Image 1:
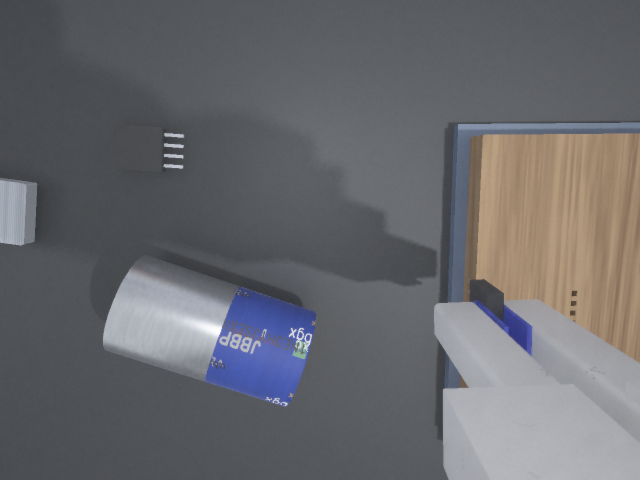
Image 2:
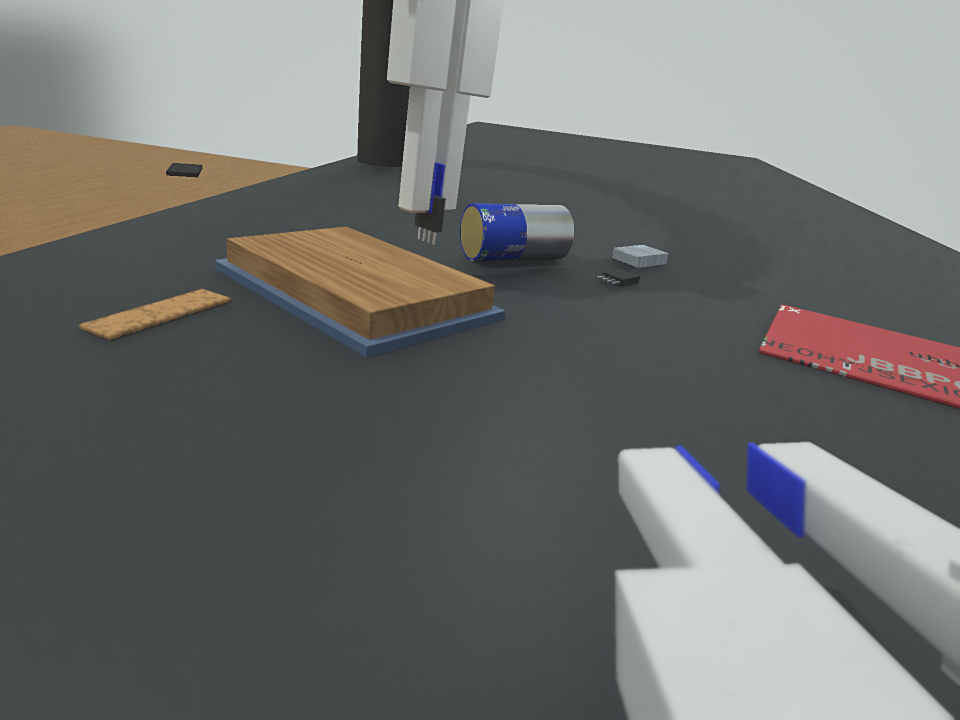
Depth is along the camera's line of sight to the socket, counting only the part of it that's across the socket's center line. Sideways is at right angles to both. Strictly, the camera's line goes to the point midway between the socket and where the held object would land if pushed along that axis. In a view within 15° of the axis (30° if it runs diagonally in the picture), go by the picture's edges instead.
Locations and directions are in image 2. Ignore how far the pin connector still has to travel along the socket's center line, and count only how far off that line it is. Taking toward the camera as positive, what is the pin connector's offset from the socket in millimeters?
-19.3 mm

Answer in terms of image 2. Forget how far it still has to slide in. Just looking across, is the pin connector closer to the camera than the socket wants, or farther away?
farther away

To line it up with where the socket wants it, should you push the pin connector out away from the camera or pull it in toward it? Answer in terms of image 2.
Pull in

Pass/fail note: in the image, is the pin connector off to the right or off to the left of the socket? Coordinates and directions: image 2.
Off to the right

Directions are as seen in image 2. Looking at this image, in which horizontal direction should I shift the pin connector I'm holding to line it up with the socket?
To the left.

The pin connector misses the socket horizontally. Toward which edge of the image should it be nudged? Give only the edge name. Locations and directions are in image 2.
left
